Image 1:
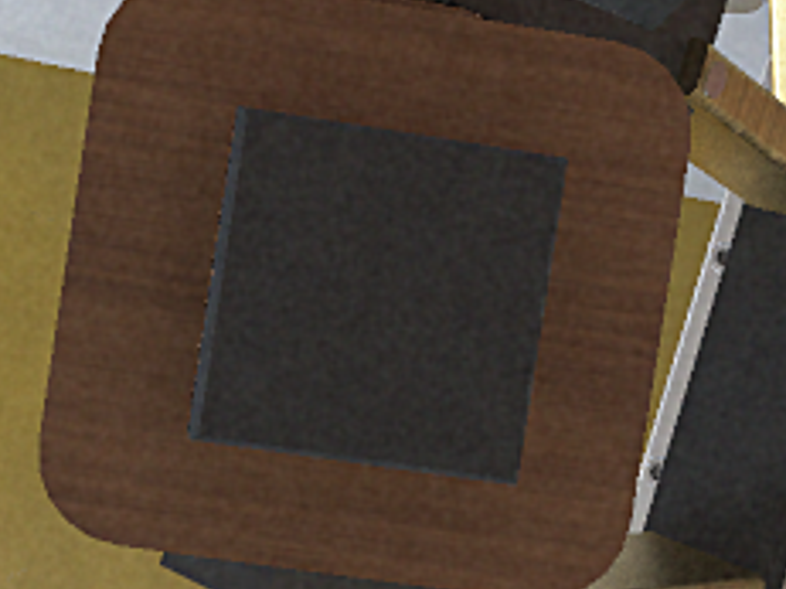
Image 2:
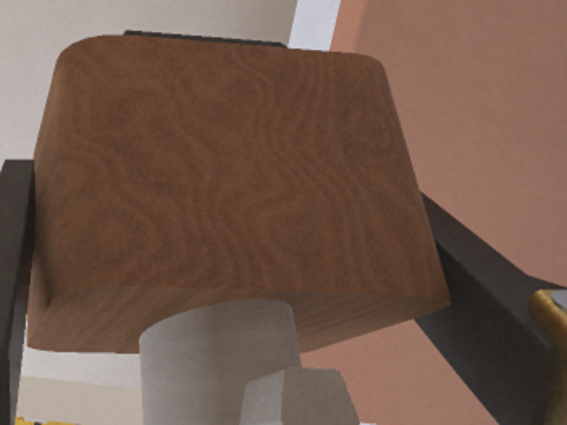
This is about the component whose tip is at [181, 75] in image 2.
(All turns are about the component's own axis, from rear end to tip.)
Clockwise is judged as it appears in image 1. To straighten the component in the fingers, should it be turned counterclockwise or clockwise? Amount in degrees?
8 deg clockwise

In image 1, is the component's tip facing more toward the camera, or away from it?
Toward

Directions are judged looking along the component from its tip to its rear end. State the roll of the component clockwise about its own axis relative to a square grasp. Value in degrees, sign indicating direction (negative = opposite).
-8
